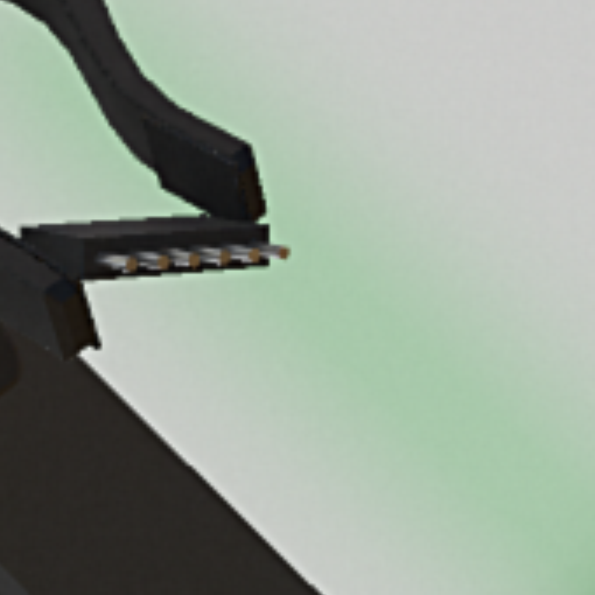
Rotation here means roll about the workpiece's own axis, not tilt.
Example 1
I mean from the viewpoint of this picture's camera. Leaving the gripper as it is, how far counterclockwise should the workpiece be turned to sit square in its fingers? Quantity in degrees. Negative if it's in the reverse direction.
29
